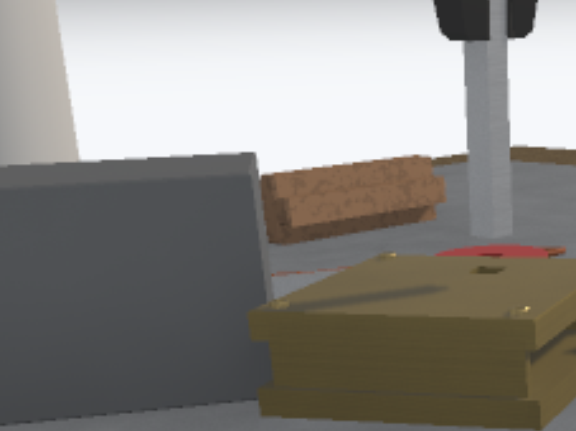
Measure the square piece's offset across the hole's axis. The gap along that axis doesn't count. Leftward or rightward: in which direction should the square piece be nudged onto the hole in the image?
Leftward
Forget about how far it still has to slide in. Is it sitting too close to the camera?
Yes
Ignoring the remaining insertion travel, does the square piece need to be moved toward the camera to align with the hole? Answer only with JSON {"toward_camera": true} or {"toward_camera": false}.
{"toward_camera": false}
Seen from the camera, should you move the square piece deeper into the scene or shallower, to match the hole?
Deeper
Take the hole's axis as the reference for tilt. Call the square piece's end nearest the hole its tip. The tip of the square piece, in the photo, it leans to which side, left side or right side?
left
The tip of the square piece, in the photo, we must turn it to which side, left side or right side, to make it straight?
right
